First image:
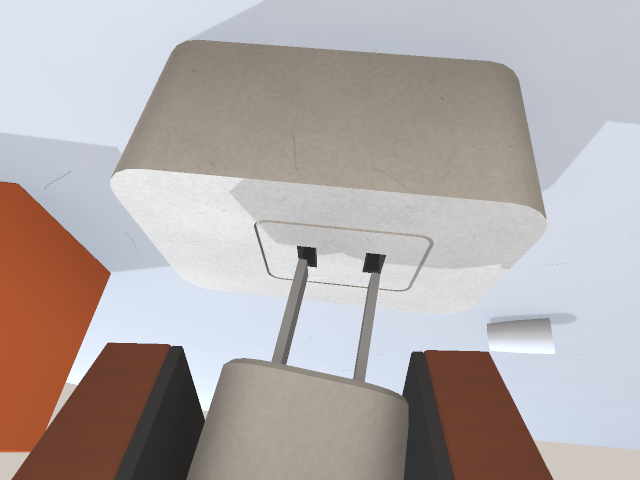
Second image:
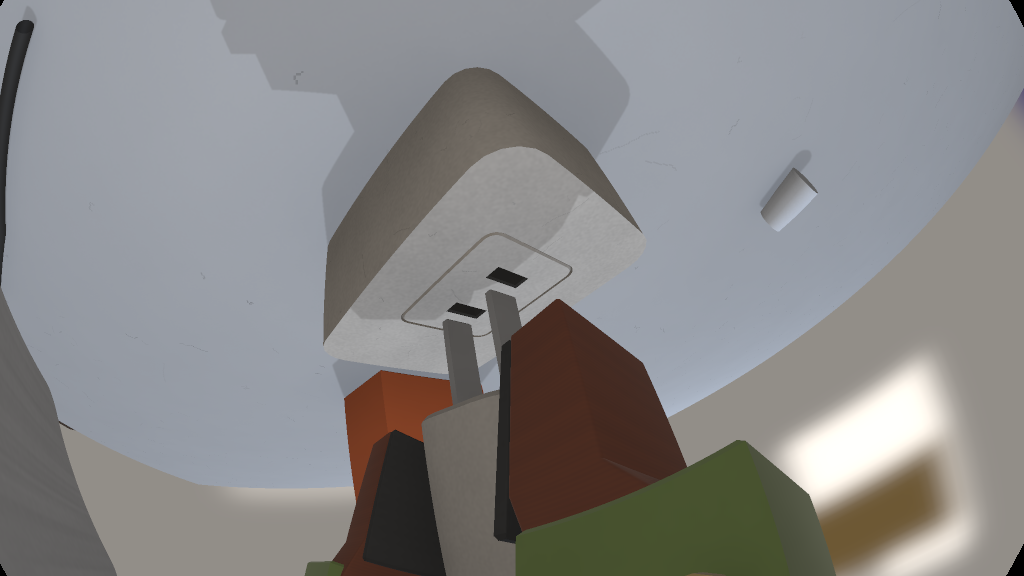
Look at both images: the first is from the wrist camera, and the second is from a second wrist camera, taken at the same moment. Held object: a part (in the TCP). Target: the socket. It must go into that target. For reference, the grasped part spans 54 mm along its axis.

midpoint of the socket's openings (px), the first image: [340, 260]
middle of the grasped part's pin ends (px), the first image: [338, 272]
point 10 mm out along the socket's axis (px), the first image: [335, 310]
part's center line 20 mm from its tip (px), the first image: [314, 388]
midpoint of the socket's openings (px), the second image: [486, 295]
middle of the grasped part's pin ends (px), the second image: [477, 308]
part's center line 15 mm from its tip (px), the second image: [490, 384]
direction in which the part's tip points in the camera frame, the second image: [-0.18, -0.85, 0.49]
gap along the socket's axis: 4.1 mm
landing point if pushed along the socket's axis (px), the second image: [473, 291]
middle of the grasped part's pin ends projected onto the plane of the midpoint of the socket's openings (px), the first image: [340, 252]
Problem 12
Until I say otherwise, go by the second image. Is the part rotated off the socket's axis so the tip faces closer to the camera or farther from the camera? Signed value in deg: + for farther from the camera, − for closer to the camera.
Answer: -4
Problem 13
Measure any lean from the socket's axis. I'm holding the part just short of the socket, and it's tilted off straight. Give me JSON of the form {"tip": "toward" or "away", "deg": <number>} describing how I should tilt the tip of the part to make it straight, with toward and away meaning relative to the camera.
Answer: {"tip": "away", "deg": 4}
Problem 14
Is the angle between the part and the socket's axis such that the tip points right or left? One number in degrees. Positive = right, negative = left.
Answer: +4
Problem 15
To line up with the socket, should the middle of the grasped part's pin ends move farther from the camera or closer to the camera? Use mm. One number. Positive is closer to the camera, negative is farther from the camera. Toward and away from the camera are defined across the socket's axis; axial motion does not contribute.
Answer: -2.6
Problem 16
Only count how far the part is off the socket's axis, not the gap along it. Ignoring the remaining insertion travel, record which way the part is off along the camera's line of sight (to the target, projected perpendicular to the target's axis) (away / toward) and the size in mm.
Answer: Toward, 2.6 mm
